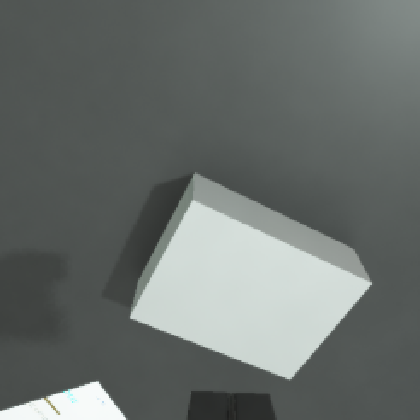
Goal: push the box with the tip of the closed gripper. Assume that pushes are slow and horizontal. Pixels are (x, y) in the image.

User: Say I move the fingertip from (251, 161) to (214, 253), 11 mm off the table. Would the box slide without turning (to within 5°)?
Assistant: No.
